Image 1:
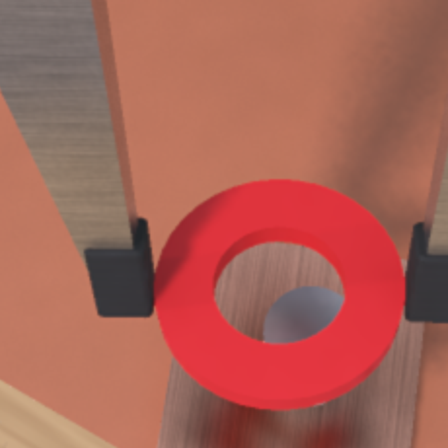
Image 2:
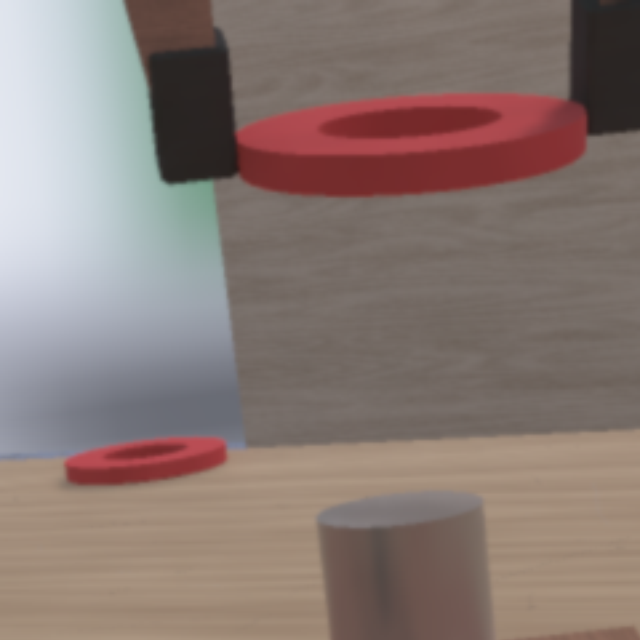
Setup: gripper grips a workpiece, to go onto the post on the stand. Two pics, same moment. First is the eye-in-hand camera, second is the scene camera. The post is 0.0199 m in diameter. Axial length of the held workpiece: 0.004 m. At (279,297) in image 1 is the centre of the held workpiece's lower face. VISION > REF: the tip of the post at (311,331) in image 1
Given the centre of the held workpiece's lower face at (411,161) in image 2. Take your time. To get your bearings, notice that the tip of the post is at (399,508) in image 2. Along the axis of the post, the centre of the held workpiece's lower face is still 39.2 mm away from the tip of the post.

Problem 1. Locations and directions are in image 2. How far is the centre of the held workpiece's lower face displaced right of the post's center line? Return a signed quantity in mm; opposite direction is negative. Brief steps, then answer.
Leading end at (411,161), post at (399,508)
Gap along the axis ≈ 39.2 mm
Pushed straight on, it lands at (444,492)
Its miss has a component of 46.4 px right
Scale that way ≈ 8.36 px/mm
Offset = 46.4 / 8.36 = 5.6 mm
Final answer: 5.6
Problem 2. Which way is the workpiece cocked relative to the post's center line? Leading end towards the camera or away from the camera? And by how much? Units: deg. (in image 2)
9° away
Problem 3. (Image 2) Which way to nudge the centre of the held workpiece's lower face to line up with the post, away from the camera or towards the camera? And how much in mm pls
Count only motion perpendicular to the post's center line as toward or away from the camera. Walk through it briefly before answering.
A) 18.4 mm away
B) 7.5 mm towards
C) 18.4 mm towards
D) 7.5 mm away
Image 2: leading end at (411,161), post at (399,508)
Image 1: leading end at (279,297), post at (311,331)
Let g be the gap along the axis, d the offset away from image 2's camera, and s the offset to the right in image 2
s ≈ 5.5 mm
In image 2 it looks 39.9 mm out along the axis: 0.98 g + 0.19 d = 39.9
In image 1 it looks 4.9 mm out along the axis: 0.3 g - 0.95 d + 0.05 s = 4.9
Solving: g = 39.3 mm, d = 7.5 mm
Final answer: B
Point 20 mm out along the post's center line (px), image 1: (315,299)
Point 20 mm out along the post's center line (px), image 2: (381,338)
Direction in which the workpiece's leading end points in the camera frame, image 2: [0.08, 0.91, 0.41]
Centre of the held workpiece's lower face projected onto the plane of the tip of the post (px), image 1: (278,361)
